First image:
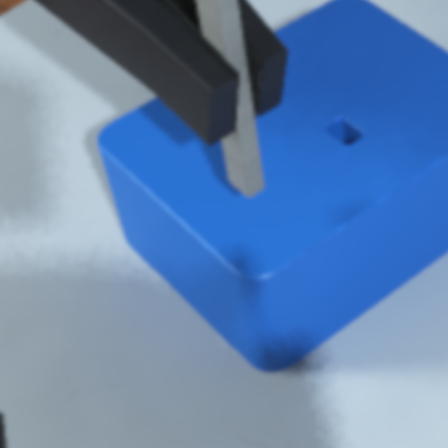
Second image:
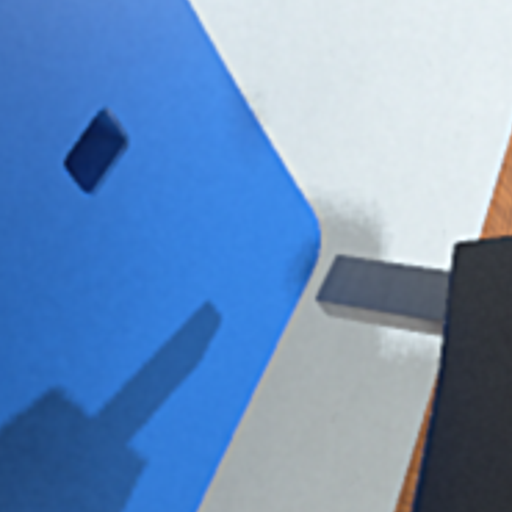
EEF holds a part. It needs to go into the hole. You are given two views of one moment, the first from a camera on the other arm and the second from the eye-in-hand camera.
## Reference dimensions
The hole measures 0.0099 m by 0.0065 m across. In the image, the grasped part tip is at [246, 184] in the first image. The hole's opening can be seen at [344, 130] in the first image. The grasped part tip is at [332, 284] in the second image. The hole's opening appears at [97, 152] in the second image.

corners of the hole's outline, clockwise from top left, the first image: [323, 127], [341, 116], [365, 134], [347, 145]
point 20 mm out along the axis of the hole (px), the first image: [340, 74]
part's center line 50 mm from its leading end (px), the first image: [220, 20]
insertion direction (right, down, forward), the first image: [0.04, 0.68, 0.73]
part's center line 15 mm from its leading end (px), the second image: [420, 299]
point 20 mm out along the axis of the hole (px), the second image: [214, 168]
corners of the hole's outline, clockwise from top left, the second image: [105, 105], [129, 140], [90, 198], [63, 164]
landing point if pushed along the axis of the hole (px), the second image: [259, 271]
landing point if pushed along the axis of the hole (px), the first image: [253, 222]
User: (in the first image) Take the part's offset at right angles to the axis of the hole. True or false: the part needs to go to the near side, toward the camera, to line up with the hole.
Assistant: False
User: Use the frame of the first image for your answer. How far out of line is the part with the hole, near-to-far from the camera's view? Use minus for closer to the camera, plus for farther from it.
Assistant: -30.4 mm
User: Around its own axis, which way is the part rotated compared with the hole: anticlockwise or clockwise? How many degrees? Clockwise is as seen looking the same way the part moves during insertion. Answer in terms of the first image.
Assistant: 0.0°
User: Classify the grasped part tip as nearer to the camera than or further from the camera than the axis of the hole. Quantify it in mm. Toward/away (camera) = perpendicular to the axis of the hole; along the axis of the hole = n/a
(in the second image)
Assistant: further, 38.5 mm
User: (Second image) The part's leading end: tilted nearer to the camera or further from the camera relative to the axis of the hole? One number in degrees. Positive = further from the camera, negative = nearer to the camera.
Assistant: 0.0
